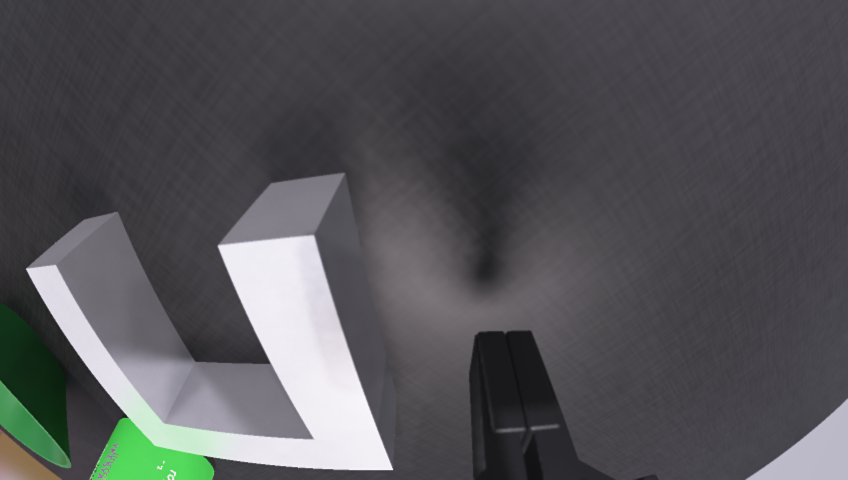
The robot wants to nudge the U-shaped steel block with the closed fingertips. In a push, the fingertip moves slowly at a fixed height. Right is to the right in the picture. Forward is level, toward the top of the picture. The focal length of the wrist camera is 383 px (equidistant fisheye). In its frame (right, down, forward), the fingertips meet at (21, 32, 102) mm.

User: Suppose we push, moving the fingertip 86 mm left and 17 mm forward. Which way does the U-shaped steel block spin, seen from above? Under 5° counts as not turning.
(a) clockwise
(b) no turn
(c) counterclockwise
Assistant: c

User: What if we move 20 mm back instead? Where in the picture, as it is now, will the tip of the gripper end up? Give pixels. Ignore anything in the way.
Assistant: (491, 397)

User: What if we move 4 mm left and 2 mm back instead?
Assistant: (484, 361)
